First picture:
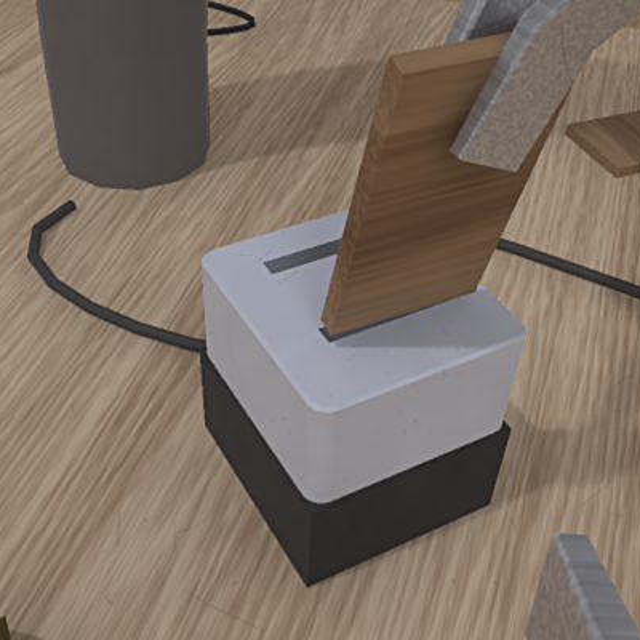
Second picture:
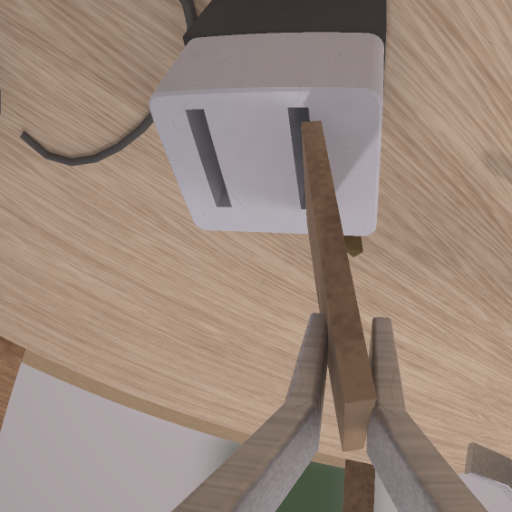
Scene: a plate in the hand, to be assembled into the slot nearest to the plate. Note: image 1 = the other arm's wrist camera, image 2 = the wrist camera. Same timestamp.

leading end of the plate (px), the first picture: [399, 305]
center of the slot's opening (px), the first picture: [394, 310]
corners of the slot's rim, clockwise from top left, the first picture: [317, 328], [455, 281], [468, 293], [329, 342]
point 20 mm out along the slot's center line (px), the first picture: [403, 247]
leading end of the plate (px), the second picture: [313, 177]
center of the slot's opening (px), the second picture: [304, 163]
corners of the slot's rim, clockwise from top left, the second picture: [287, 107], [308, 107], [317, 209], [300, 209]
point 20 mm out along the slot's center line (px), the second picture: [294, 212]
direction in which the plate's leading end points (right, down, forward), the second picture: [-0.18, -0.79, 0.58]
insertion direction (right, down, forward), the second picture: [0.04, -0.81, 0.59]
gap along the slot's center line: 5 mm
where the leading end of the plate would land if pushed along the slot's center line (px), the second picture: [314, 166]
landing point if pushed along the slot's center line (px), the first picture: [397, 319]

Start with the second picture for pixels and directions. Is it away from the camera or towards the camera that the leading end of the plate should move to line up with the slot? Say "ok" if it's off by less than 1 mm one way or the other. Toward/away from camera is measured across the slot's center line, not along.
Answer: ok

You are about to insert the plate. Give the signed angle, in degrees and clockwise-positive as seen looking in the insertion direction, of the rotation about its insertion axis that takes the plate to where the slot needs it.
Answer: -2°

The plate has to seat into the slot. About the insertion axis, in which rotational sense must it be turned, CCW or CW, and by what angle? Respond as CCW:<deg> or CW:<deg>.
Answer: CCW:2

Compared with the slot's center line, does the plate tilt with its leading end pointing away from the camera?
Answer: yes

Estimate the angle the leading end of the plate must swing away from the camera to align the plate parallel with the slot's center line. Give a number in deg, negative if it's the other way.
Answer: -3

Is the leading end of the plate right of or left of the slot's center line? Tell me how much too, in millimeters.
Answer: right, 3 mm

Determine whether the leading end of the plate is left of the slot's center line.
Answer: no

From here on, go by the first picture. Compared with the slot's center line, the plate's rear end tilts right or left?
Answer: right

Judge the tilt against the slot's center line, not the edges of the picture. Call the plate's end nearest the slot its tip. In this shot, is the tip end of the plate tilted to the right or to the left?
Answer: It's tilted to the left.
